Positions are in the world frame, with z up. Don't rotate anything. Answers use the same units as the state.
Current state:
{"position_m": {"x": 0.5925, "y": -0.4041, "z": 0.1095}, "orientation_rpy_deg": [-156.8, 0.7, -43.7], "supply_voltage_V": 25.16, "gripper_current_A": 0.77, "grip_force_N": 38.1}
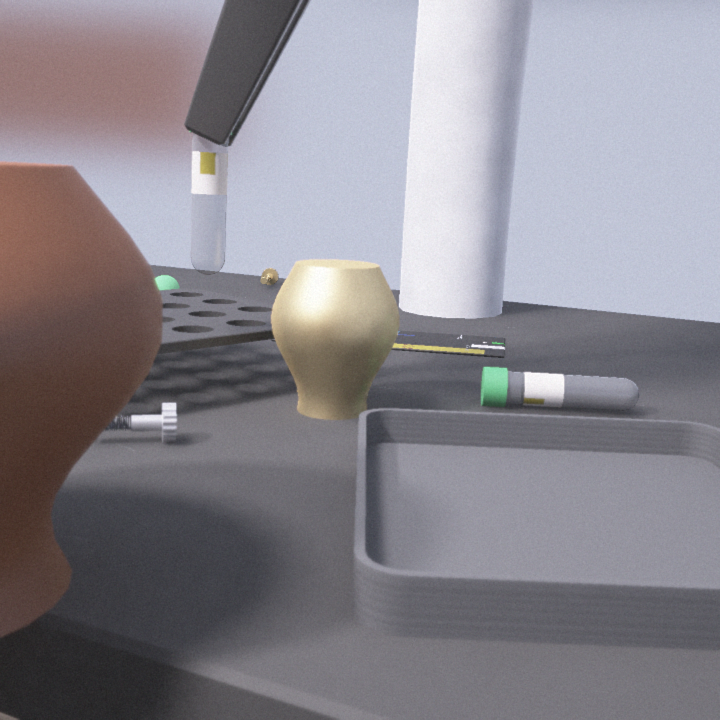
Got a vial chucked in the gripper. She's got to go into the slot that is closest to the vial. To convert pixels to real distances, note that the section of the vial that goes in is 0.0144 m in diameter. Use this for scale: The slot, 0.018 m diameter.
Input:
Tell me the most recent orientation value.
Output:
[-156.8, 0.7, -43.7]
